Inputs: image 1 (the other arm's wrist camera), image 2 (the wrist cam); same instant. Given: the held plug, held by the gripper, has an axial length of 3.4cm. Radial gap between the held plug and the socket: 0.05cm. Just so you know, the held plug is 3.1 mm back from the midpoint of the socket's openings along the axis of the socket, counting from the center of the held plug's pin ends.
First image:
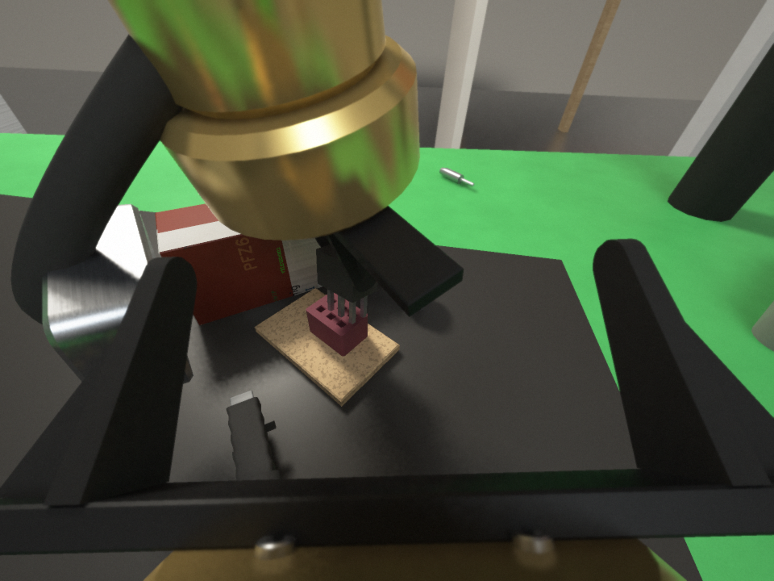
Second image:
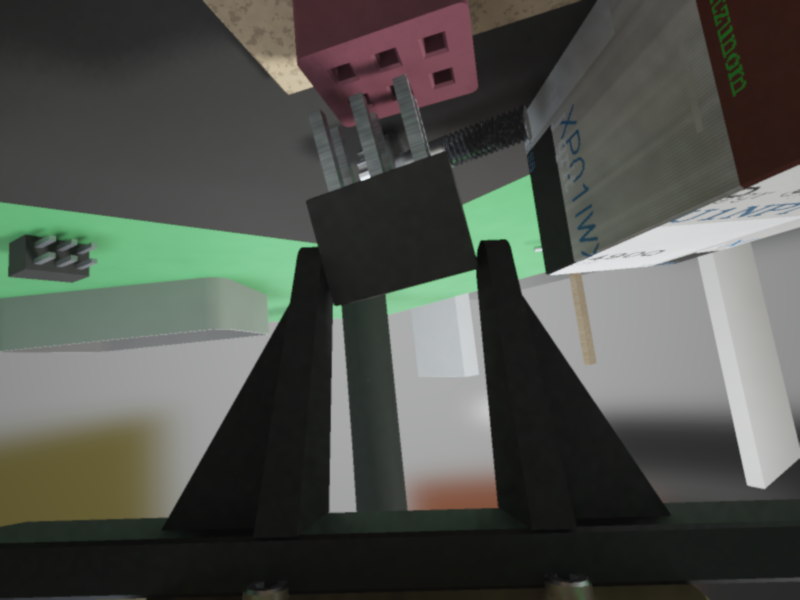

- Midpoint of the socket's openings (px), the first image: (336, 312)
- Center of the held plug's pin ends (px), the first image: (346, 312)
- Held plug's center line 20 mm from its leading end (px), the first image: (347, 279)
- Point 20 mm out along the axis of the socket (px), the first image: (334, 284)
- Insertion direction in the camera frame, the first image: [-0.05, 0.72, 0.69]
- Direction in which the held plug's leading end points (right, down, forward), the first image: [-0.08, 0.85, 0.52]
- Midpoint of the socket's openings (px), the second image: (394, 77)
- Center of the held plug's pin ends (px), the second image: (364, 107)
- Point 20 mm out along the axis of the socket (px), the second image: (406, 182)
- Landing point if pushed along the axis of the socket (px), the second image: (363, 92)
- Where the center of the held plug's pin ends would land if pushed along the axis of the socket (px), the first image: (347, 316)

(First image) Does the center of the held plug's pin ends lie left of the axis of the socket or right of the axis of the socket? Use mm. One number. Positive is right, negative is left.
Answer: 5.4

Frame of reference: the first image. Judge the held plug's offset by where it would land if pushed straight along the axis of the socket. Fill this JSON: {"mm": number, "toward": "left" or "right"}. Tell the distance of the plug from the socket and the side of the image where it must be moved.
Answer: {"mm": 5.4, "toward": "left"}

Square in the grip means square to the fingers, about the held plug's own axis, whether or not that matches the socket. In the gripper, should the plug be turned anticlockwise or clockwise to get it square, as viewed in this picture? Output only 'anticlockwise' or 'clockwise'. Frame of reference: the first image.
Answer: clockwise

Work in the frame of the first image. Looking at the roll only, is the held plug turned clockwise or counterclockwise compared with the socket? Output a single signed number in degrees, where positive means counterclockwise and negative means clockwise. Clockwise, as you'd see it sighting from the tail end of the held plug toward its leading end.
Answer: -1.1

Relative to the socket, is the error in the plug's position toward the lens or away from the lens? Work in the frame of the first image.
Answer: Toward the lens

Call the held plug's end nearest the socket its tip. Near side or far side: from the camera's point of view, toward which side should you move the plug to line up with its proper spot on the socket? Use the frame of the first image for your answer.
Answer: Far side

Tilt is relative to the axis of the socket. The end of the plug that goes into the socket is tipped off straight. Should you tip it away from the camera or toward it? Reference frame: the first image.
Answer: away

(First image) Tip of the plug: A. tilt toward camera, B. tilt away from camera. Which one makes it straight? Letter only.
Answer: B

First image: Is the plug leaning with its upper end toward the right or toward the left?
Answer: Its upper end is leaning toward the right.
